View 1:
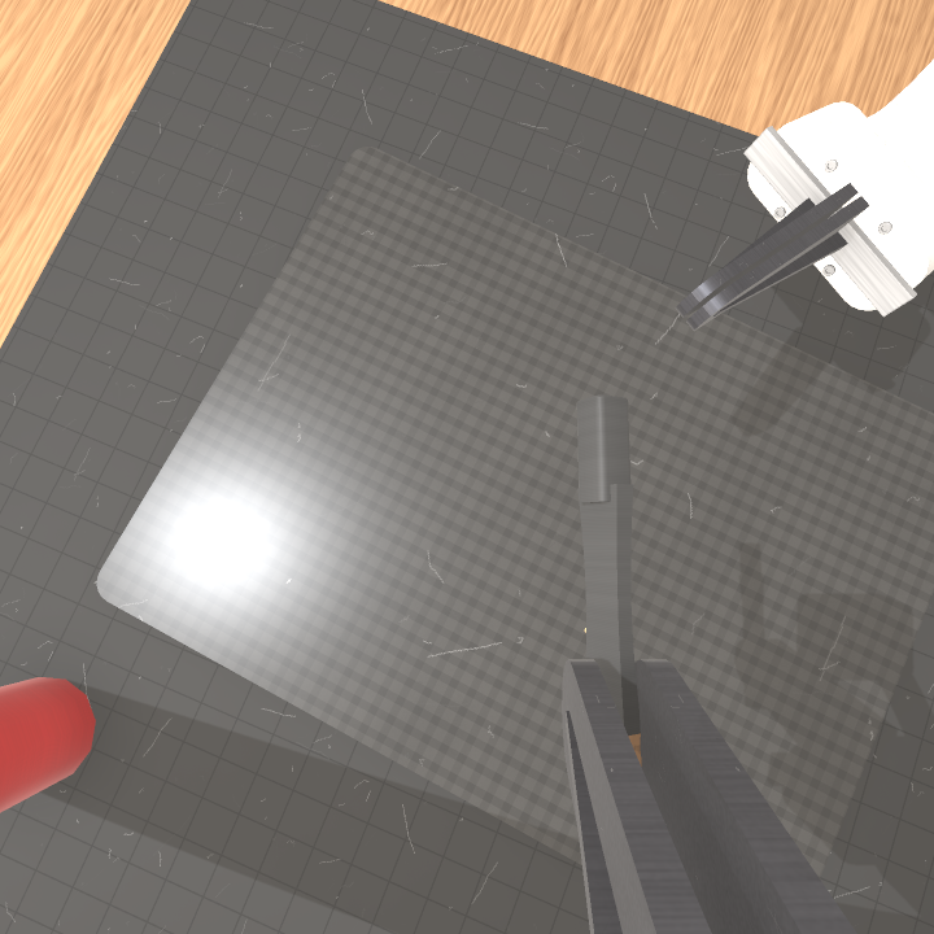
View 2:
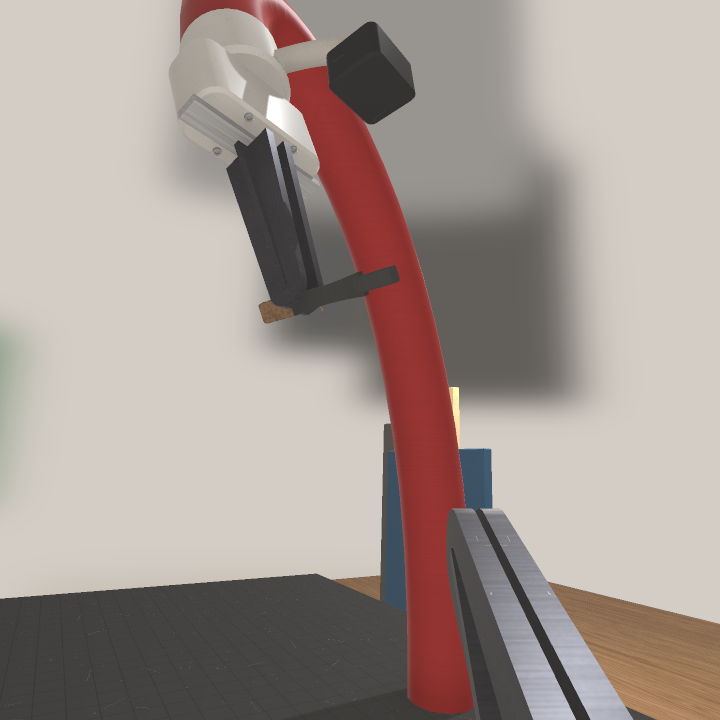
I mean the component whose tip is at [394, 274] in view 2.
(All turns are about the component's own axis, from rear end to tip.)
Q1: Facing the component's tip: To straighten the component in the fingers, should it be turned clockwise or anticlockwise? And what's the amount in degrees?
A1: Clockwise, 28 degrees
